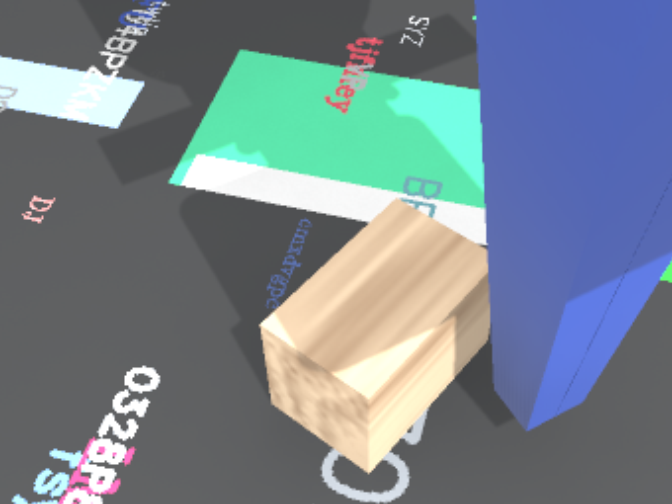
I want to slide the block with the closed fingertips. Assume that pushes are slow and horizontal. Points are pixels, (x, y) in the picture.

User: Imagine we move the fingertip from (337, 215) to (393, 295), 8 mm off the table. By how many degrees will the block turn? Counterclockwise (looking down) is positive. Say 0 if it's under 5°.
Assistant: -23
